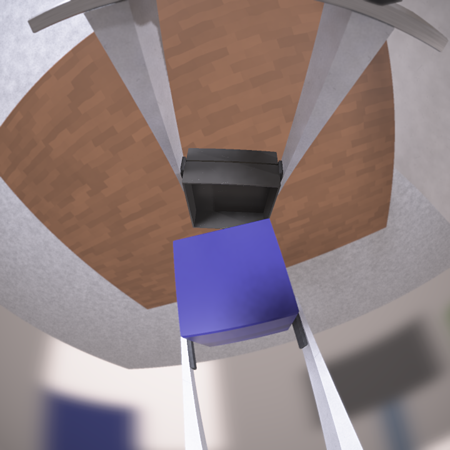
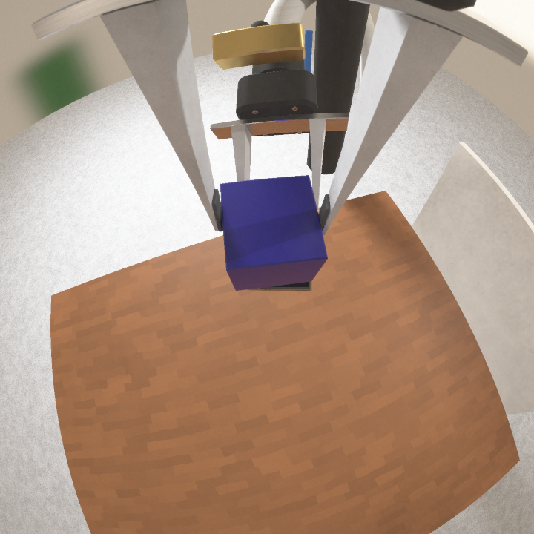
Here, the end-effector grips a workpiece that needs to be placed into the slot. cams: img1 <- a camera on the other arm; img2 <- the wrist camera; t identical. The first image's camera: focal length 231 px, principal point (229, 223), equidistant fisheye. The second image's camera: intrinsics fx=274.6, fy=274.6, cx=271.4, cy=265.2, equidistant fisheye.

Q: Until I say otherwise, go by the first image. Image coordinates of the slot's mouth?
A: (230, 210)
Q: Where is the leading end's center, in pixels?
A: (228, 251)
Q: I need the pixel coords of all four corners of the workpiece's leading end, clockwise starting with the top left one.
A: (174, 240), (267, 218), (268, 259), (199, 275)
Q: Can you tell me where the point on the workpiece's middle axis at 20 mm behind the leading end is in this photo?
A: (234, 283)
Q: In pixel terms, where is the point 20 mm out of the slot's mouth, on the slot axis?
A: (229, 239)
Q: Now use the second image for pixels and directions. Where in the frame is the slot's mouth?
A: (275, 253)
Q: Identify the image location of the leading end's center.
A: (269, 250)
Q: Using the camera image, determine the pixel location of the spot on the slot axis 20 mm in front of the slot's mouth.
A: (271, 248)
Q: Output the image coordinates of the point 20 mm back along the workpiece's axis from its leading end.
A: (269, 239)
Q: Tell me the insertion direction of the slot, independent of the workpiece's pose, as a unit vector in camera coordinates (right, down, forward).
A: [0.18, 0.16, 0.97]
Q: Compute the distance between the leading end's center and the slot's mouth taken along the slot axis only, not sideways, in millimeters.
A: 26
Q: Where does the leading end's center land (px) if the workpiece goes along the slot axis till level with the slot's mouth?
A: (275, 257)
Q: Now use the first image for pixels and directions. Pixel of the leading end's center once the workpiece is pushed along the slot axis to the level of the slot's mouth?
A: (229, 212)
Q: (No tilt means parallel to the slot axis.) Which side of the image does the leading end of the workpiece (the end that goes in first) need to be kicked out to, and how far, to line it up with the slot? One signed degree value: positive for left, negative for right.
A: -12°
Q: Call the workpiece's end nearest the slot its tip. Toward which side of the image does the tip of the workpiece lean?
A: Left
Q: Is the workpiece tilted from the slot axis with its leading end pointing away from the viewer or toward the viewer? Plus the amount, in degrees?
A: 8° away
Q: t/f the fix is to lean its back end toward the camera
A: false
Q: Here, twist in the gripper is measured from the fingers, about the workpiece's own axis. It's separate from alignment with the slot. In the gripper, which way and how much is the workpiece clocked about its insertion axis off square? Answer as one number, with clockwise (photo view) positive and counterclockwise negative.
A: -10°
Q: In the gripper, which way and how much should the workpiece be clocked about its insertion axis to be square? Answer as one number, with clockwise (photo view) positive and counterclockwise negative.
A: 10°
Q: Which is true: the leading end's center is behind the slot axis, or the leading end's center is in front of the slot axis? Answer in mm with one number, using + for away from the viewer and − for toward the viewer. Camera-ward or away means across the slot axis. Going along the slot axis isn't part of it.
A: +3
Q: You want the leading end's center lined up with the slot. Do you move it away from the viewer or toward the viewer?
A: Toward
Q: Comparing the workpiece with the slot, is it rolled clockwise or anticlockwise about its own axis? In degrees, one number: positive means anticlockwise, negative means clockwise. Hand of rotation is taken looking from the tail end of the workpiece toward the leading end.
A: +10
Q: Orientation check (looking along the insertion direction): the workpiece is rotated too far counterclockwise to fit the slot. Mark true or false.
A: True
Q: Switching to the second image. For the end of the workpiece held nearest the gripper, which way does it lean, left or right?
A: right
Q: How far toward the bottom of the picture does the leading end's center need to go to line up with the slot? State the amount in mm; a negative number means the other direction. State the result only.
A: -3
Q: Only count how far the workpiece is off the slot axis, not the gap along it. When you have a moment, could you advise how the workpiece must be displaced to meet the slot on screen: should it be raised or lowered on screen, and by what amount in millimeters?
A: Raised, 3 mm
